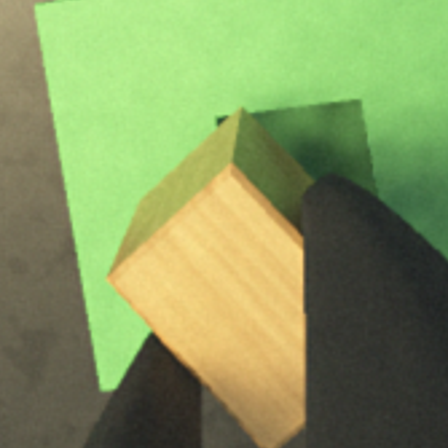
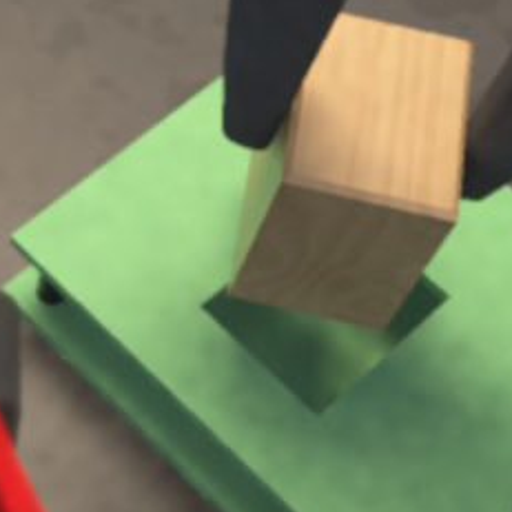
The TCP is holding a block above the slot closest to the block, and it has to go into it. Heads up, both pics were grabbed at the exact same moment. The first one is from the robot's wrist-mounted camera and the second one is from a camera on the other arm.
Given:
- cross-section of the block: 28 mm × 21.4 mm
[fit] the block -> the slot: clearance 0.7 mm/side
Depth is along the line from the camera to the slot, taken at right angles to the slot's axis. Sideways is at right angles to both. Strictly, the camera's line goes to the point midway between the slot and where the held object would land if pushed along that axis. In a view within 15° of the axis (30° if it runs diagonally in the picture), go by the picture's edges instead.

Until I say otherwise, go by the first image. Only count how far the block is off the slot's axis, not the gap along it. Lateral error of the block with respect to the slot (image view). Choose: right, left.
Left
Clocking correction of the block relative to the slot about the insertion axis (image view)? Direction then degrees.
CW 35.0 deg
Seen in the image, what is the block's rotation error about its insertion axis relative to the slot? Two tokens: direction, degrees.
anticlockwise 35.0
